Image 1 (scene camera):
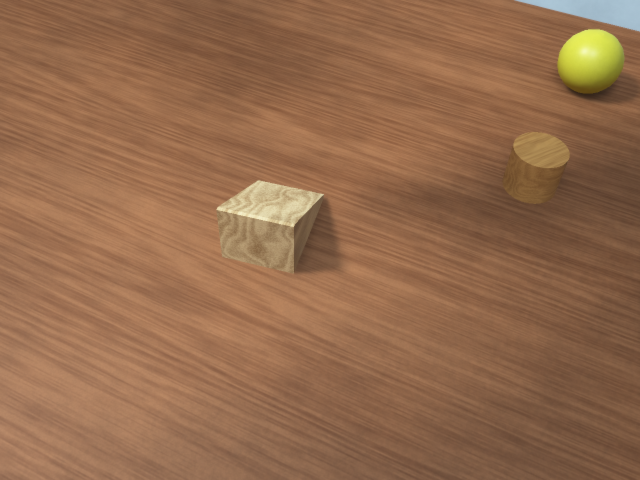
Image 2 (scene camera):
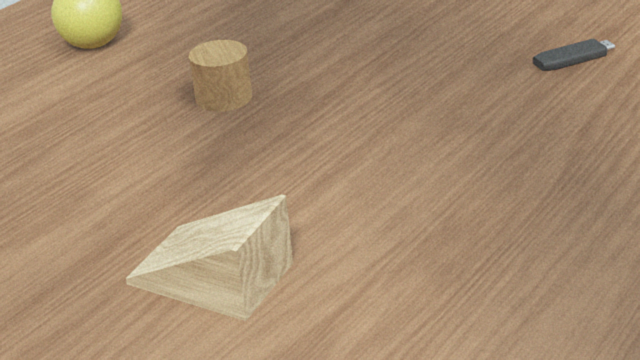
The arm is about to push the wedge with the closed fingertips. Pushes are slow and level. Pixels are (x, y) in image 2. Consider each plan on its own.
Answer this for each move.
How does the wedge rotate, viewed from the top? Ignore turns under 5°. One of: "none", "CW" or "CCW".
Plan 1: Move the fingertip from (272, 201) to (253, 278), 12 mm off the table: CW
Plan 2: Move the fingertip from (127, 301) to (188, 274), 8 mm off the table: CW
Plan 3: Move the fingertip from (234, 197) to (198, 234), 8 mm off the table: CCW
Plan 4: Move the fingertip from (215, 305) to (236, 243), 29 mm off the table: CCW
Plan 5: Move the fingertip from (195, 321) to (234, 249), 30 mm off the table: CCW
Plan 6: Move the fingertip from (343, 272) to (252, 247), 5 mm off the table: CCW
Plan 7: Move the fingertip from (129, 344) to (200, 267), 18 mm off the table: none
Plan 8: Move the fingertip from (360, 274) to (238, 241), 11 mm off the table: CCW
